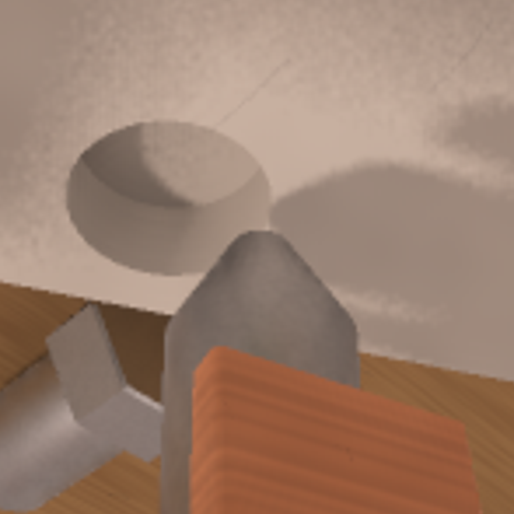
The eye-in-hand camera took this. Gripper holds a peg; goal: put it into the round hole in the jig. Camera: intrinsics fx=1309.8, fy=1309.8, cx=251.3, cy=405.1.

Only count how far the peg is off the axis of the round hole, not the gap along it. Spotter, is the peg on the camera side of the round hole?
No
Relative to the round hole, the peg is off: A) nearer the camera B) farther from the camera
B
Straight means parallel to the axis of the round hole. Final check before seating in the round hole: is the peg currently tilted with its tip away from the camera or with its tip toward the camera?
It is tilted with its tip 7° toward the camera.
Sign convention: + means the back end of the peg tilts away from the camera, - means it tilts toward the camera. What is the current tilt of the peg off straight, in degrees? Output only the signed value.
+7
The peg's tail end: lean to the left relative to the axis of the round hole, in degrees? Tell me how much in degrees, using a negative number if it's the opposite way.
0
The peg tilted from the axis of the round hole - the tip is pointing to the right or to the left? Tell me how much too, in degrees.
0°
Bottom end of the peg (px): x=260, y=249
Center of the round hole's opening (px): x=169, y=202
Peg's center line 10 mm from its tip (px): x=261, y=343
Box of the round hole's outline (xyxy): [65, 121, 271, 275]
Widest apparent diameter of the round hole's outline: 206 px
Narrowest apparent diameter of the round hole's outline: 153 px
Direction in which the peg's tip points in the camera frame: [-0.01, -0.85, 0.53]
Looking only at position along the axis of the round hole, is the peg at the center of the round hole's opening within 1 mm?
No
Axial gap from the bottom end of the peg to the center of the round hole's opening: 5.0 mm
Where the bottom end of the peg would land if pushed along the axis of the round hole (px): x=259, y=211
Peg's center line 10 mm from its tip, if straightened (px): x=261, y=333
